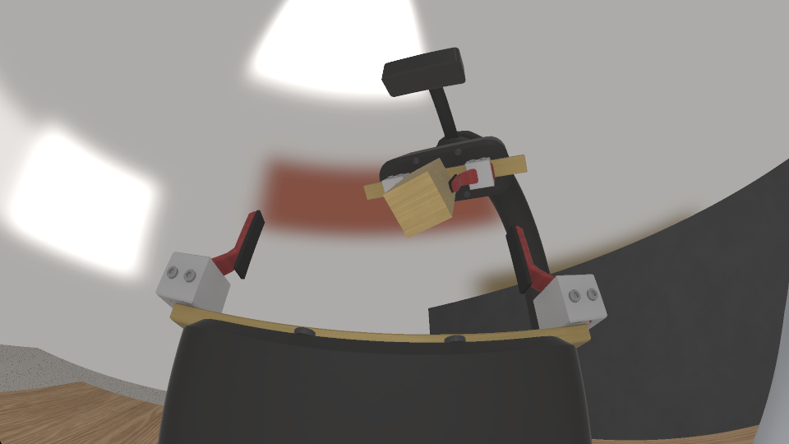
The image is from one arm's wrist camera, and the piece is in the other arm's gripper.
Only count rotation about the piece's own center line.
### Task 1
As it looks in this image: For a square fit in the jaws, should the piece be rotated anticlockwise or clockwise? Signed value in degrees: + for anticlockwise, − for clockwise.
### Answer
-16
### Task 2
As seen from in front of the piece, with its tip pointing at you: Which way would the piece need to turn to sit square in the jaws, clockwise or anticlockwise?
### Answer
Clockwise
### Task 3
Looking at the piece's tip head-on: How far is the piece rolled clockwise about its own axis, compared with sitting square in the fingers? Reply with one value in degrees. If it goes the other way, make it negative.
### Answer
-16
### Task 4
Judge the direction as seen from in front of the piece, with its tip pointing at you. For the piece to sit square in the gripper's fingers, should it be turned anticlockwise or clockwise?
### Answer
Clockwise
